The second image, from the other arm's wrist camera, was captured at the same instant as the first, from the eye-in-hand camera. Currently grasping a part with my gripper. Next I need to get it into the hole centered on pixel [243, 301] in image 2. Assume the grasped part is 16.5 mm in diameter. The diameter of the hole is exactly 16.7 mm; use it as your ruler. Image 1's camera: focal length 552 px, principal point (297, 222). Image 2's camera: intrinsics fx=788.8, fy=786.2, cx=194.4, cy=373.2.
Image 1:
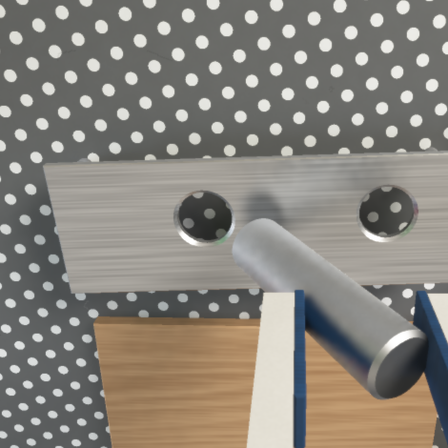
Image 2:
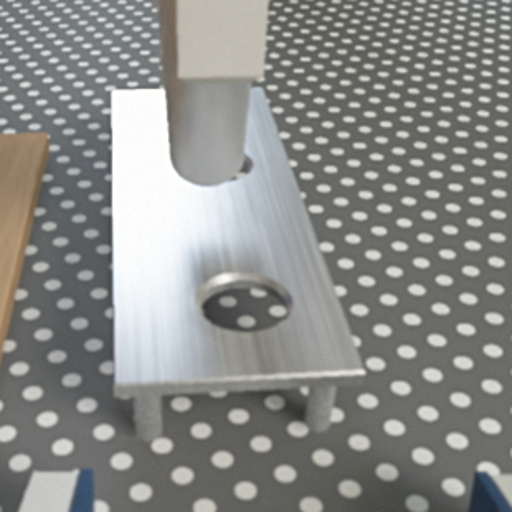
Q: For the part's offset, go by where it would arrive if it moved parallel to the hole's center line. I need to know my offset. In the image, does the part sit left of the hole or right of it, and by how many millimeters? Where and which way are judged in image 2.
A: Left of it, 9 mm

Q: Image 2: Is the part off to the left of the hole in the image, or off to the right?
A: It's off to the left.

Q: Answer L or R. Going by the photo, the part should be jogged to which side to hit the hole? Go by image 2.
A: R

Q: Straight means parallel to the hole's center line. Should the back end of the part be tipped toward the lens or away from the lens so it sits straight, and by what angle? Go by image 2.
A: Away from the lens, 32°

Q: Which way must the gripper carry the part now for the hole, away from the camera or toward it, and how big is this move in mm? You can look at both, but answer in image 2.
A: Toward the camera, 38 mm.

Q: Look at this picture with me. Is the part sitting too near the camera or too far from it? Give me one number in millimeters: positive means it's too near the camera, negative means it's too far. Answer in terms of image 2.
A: -38 mm

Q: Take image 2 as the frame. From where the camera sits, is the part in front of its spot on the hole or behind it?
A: behind
